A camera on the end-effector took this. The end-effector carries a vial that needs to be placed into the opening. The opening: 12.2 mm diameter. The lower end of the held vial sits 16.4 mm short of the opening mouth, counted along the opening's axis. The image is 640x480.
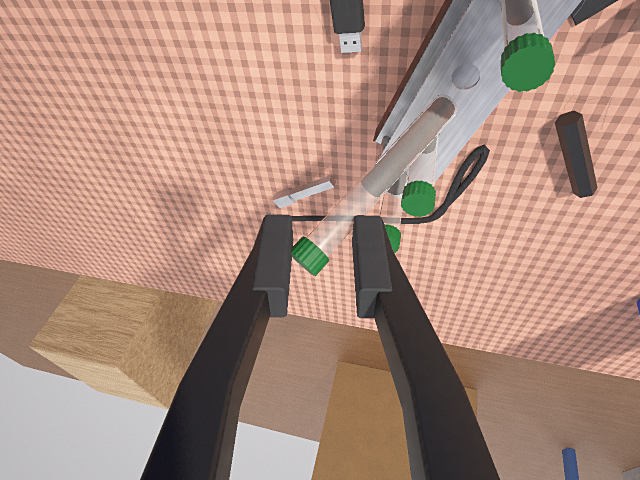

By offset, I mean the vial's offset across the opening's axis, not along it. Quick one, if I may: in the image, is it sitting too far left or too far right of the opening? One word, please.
left

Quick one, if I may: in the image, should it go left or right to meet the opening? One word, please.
right

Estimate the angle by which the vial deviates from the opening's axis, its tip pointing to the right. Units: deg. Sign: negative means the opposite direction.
32

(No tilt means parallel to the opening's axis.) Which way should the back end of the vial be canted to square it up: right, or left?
It should be canted right.

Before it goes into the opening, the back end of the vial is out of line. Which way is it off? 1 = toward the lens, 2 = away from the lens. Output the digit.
2

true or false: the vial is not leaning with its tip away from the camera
true

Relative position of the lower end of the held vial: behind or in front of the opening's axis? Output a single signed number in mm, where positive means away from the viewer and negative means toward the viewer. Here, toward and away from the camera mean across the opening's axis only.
3

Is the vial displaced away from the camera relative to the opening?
Yes

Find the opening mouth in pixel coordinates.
(465, 77)

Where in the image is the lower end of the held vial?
(447, 104)

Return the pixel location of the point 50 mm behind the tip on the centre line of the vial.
(372, 186)

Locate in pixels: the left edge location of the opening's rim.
(451, 77)

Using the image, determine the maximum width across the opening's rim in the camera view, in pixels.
30 px

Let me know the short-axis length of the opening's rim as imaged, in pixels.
25 px

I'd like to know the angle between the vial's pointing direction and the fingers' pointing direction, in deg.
51°

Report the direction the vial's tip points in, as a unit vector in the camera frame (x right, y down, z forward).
[0.66, -0.73, 0.17]

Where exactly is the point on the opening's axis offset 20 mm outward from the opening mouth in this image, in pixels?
(464, 102)

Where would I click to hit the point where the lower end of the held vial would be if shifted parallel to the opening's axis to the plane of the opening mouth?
(448, 84)
